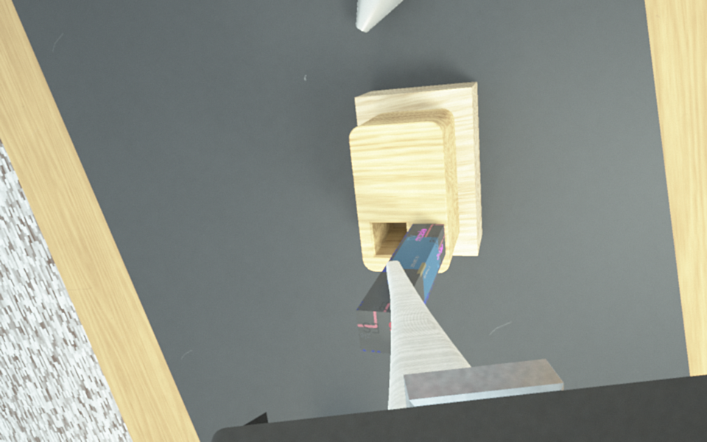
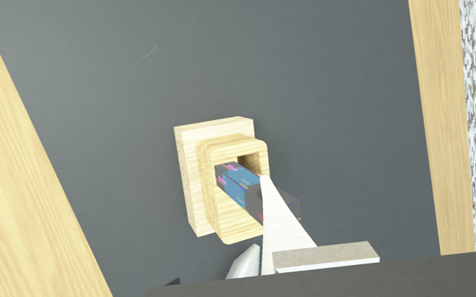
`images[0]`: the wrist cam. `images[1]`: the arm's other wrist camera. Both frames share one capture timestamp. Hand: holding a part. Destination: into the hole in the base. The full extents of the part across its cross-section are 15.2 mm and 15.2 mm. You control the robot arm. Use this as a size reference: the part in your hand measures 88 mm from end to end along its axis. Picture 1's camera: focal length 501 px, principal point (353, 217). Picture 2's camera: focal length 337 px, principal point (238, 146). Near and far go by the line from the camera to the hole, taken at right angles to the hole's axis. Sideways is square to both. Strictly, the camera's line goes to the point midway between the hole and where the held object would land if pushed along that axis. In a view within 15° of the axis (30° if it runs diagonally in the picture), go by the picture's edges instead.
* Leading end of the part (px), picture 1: (429, 238)
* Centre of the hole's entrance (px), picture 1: (390, 239)
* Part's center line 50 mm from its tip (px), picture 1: (406, 283)
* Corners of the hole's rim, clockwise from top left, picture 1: (371, 223), (406, 223), (408, 256), (374, 255)
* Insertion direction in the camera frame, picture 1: [0.30, -0.33, 0.89]
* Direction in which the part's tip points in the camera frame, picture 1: [0.32, -0.31, 0.90]
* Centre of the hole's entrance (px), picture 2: (249, 166)
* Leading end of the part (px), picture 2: (225, 173)
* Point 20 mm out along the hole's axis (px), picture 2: (261, 172)
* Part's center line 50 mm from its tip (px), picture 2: (254, 194)
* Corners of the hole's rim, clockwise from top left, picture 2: (237, 156), (259, 152), (261, 174), (240, 179)
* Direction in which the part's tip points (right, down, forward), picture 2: [-0.38, -0.18, 0.91]
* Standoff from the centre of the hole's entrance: 0.4 mm
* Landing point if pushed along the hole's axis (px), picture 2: (225, 172)
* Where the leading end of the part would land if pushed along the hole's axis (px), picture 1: (429, 238)
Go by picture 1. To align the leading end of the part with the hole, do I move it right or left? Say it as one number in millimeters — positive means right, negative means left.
-16.5
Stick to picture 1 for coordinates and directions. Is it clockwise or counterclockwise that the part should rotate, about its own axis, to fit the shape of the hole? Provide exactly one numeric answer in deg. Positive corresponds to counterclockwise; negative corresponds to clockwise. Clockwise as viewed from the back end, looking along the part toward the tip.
0
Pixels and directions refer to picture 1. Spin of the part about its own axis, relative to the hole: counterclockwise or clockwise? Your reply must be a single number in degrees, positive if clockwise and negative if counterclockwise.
0
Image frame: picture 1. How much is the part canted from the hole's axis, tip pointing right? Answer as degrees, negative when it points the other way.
+1
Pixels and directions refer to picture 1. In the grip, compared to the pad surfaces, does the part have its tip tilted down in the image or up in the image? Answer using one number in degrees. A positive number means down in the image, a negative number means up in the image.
-2
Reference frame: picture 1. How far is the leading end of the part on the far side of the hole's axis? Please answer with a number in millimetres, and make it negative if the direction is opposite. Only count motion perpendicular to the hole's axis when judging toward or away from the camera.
-11.0
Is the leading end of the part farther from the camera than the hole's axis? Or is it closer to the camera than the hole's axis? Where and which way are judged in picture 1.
Closer
